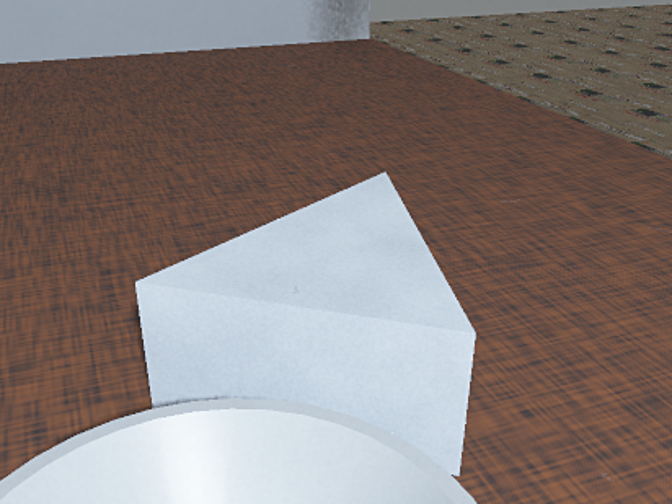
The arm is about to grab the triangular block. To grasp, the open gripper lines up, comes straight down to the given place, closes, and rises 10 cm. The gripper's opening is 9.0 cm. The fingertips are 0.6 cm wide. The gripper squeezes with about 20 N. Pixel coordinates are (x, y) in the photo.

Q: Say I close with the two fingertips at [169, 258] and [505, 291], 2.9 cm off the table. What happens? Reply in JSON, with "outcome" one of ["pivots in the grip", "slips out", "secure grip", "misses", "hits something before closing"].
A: {"outcome": "secure grip"}
